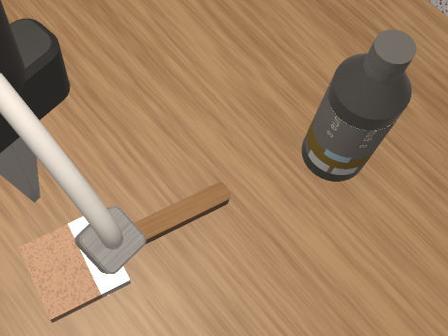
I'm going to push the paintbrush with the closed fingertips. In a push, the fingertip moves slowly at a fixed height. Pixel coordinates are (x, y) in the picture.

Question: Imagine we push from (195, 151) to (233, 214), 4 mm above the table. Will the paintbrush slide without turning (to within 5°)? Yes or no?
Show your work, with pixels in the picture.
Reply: In the picture, it goes mostly down.
The center of mass is at (107, 249).
The push's line passes right of the center of mass.
Pushing down, right of the center of mass, turns it clockwise.
Answer: No
